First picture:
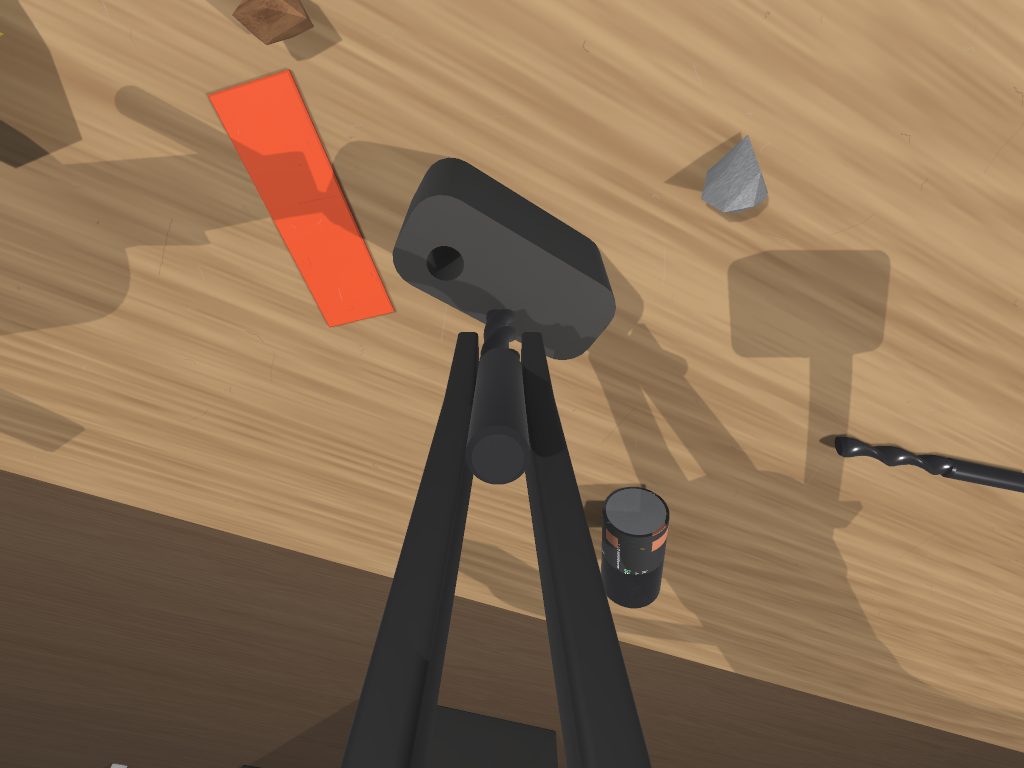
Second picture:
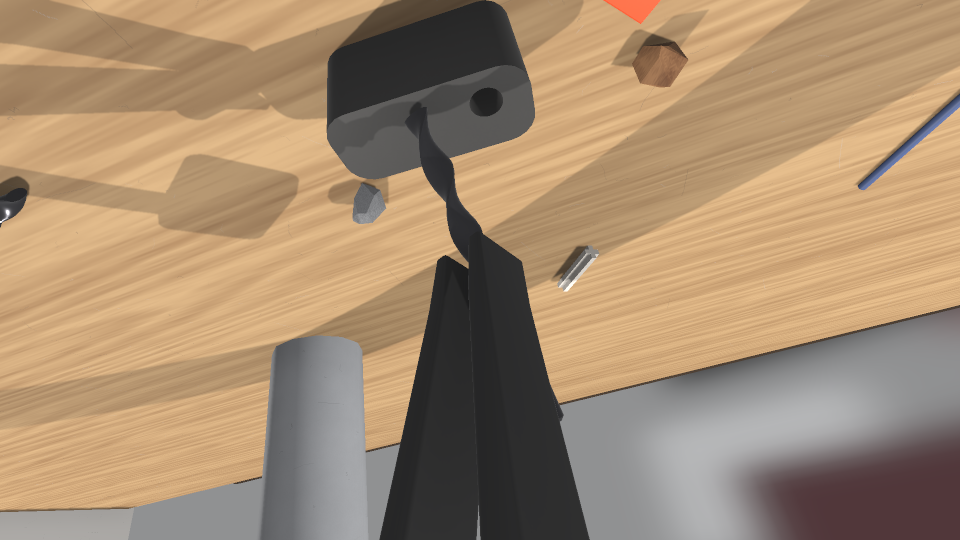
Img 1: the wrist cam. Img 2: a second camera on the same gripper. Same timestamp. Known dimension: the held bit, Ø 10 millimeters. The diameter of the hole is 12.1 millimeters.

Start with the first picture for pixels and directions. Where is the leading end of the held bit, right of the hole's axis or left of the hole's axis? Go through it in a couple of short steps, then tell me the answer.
Leading end at (501, 316), hole at (445, 263)
Gap along the axis ≈ 2.8 mm
Pushed straight in, it lands at (501, 312)
Its miss has a component of 60.1 px right
Scale that way ≈ 3.05 px/mm
Offset = 60.1 / 3.05 = 19.7 mm
=> right
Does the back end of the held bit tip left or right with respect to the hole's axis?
left
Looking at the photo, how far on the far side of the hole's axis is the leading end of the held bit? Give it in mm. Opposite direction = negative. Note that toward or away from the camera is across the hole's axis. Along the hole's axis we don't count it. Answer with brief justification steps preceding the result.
The first picture: leading end at (501, 316), hole at (445, 263)
The second picture: leading end at (415, 115), hole at (486, 102)
Let g be the gap along the axis, d the offset away from the first picture's camera, and s the offset to the right in the first picture
s ≈ 19.7 mm
In the first picture it looks 13.1 mm out along the axis: 0.44 g + 0.89 d - 0.11 s = 13.1
In the second picture it looks -2.5 mm out along the axis: 0.64 g - 0.69 d + 0.34 s = -2.5
Solving: g = 2.7 mm, d = 15.8 mm
=> 15.8
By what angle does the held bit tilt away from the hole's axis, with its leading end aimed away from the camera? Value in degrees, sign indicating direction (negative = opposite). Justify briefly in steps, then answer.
Leading end at (501, 316)
50 mm back along its center line: (500, 355)
If it were straight, that would be at (500, 412)
The difference has a component of 50.2 px toward the camera
At about 3.1 px/mm, that's 50.2 / 3.1 = 16.2 mm
Its back end leans asin(16.2 / 50) = 19° that way, so its leading end points away from the camera
=> 19
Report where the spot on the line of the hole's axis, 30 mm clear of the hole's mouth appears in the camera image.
(436, 310)
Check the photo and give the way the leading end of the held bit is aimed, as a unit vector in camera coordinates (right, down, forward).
[0.00, -0.31, 0.95]
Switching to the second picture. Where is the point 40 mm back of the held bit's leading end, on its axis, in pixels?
(458, 215)
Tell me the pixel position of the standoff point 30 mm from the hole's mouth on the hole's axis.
(502, 164)
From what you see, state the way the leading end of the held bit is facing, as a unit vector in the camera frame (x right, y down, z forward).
[-0.38, -0.89, 0.24]
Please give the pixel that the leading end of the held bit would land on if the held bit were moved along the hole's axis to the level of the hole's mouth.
(415, 110)
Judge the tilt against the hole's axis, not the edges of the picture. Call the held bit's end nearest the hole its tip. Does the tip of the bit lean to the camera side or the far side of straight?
It leans to the camera side, by 15°.
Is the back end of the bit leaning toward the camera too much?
No
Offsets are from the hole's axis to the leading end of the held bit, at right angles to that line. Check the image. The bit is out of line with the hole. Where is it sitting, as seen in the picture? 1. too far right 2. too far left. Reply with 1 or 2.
2
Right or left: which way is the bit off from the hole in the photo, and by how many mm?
Left, 25.0 mm
